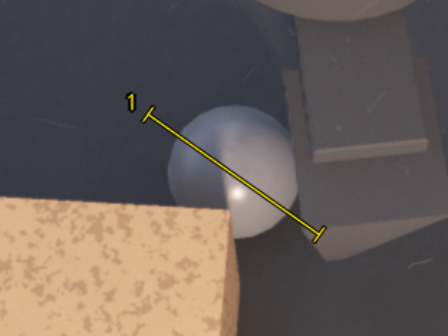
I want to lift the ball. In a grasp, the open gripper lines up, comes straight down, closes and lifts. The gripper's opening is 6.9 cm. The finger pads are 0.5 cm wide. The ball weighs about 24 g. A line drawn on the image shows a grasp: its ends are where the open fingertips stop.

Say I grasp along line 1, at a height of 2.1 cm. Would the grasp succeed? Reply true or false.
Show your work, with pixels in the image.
Open fingertips: (148, 114) and (319, 234)
Way in: clear.
The fingers overlap it by 2.1 cm from their tips.
Width at the pads: 4.1 cm
Once gripped, the pads press on it head-on.
Weight: about 24 g
Center of mass: (234, 171), 0.1 cm horizontally from the middle of where it's gripped
The pads can hold that.
Answer: true
